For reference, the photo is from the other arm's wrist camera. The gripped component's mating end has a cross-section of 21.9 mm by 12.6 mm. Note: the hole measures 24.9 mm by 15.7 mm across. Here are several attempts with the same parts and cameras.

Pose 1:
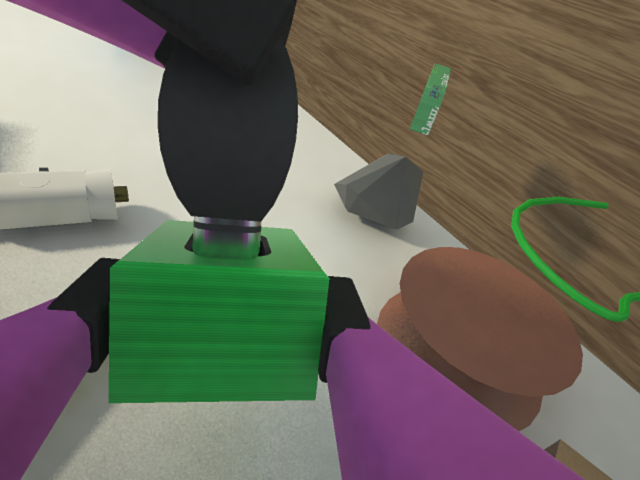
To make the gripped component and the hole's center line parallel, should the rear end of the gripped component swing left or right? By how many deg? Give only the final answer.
0 deg
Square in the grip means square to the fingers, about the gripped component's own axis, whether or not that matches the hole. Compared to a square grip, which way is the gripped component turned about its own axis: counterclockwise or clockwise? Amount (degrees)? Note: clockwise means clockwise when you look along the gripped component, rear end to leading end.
clockwise, 2 deg
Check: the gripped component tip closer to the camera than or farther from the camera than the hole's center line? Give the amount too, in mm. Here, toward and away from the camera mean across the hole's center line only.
closer, 5.9 mm
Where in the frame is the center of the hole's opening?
(229, 242)
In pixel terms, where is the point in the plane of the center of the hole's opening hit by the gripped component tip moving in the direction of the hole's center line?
(228, 247)

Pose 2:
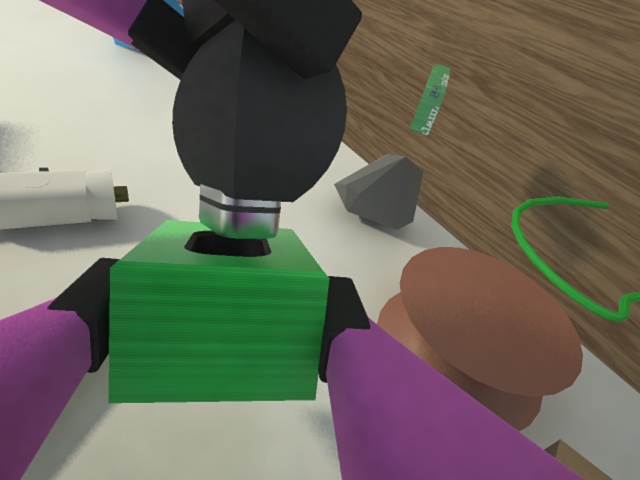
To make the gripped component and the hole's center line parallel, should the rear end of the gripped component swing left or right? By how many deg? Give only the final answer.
0 deg
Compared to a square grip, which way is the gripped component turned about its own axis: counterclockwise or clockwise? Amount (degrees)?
0 deg
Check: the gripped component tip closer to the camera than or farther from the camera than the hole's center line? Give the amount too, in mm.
closer, 1.8 mm
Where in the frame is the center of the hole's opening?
(229, 242)
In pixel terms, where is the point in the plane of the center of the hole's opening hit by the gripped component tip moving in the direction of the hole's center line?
(235, 244)

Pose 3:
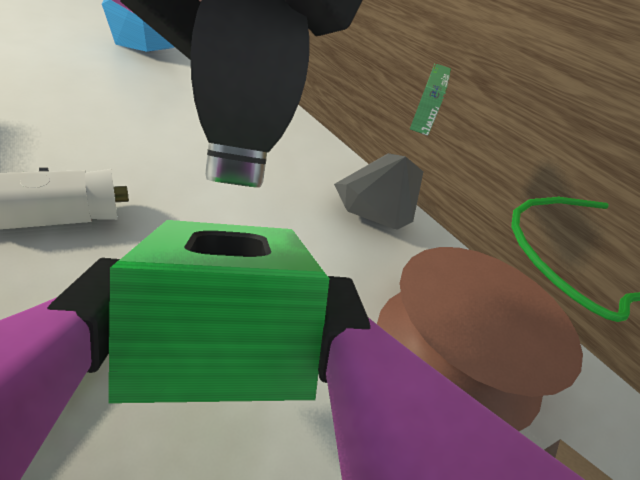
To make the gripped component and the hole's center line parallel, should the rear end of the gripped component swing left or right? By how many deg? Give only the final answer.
left, 3 deg
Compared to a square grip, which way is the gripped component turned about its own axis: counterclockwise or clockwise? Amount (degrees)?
clockwise, 29 deg
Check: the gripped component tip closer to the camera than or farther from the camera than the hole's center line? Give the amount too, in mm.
farther, 8.1 mm
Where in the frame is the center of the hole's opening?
(229, 242)
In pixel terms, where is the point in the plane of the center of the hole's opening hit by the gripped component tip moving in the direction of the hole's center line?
(230, 235)

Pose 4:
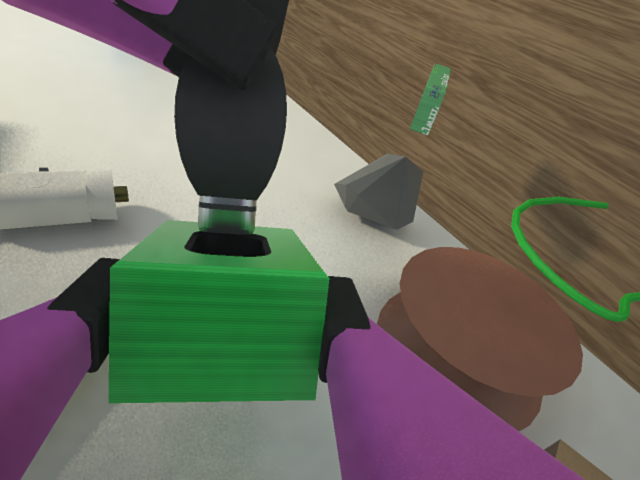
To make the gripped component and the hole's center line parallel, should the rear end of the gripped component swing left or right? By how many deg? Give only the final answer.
0 deg
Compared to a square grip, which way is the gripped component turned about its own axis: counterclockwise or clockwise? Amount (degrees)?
0 deg
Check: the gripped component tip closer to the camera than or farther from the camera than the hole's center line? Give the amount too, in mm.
farther, 8.6 mm
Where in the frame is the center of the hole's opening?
(229, 242)
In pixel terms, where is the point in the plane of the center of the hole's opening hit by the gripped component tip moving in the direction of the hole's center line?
(226, 234)
